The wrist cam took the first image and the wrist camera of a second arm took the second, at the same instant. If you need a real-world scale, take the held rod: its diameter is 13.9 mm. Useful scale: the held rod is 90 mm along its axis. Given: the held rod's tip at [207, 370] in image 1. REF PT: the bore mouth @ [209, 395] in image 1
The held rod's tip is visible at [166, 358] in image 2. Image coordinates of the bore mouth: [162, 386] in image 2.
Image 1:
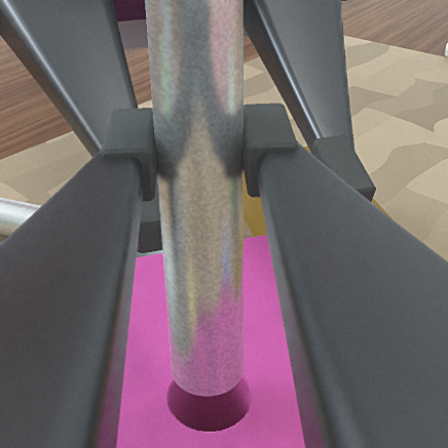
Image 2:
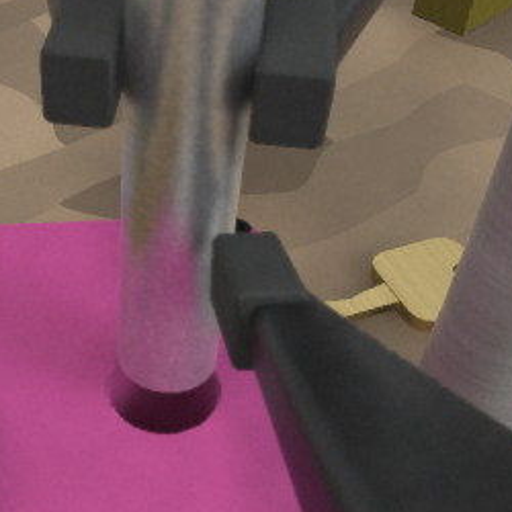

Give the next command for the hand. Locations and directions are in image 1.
It's lined up and straight, so slide it straight in.
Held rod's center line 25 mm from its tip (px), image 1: [203, 265]
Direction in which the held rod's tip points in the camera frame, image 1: [0.03, 0.89, 0.45]
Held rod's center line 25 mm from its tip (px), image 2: [177, 225]
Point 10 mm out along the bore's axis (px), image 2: [166, 341]
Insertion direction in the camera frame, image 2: [0.02, 0.70, 0.72]
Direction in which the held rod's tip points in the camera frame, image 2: [0.02, 0.70, 0.71]
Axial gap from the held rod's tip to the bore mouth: 6.6 mm
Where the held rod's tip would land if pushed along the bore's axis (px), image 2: [164, 387]
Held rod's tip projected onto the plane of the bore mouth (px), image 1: [208, 395]
